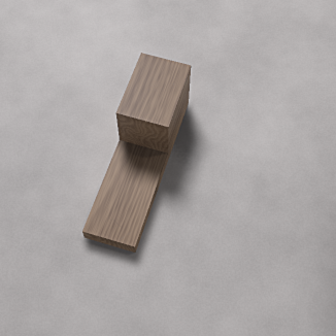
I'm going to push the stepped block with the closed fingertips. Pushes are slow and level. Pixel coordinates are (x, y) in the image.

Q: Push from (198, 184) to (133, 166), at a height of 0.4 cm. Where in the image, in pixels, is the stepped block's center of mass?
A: (148, 128)

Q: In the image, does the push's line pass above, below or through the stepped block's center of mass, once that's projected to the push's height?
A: Below it

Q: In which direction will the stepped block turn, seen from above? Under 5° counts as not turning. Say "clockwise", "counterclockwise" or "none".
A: clockwise
